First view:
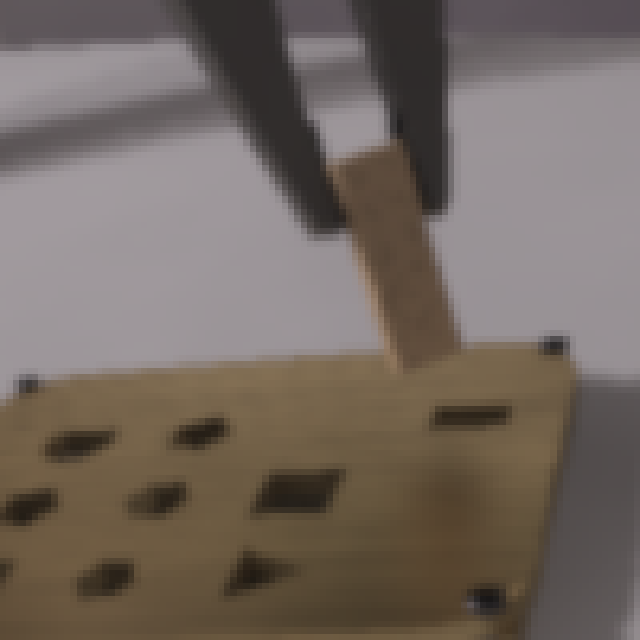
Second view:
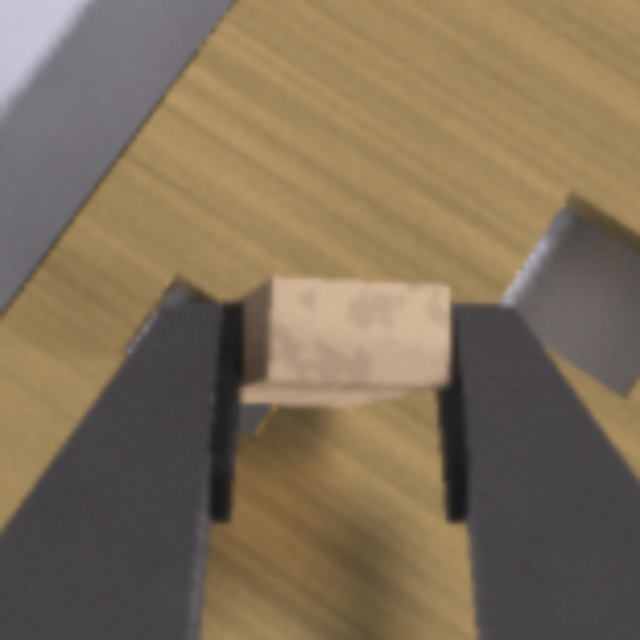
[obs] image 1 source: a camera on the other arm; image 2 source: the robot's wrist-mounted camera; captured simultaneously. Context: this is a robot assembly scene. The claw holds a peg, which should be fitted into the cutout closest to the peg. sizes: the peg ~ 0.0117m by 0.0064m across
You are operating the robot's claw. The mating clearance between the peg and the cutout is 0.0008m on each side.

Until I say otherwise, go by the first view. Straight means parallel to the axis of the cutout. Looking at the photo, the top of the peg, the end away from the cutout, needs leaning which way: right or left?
right
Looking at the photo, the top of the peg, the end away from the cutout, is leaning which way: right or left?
left
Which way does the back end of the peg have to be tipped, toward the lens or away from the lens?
Toward the lens
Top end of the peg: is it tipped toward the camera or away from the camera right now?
away
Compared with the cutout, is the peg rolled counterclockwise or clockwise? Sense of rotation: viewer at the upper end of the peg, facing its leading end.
Counterclockwise
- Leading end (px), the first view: [427, 359]
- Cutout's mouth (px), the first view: [470, 415]
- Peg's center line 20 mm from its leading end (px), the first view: [392, 247]
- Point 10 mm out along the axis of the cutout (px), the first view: [462, 362]
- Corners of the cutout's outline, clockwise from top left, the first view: [436, 407], [512, 402], [505, 424], [428, 428]
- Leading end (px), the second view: [277, 362]
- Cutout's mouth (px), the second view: [213, 354]
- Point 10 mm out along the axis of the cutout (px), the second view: [217, 323]
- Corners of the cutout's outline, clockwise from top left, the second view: [175, 273], [304, 359], [251, 438], [121, 349]
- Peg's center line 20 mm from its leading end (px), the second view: [318, 347]
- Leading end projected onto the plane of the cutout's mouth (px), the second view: [269, 394]
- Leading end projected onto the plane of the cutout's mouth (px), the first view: [437, 417]
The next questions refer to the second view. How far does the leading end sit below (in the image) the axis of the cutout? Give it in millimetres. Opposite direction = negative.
3.3
